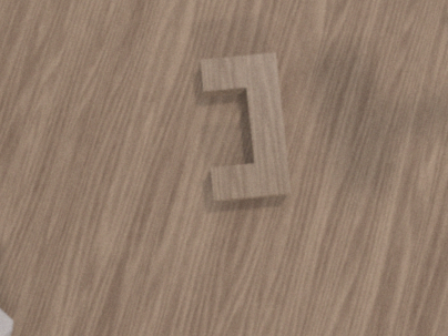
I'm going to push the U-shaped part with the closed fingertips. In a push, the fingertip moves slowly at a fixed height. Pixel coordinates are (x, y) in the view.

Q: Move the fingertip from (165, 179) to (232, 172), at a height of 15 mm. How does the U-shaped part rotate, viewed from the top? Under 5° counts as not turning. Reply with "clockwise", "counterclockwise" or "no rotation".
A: counterclockwise
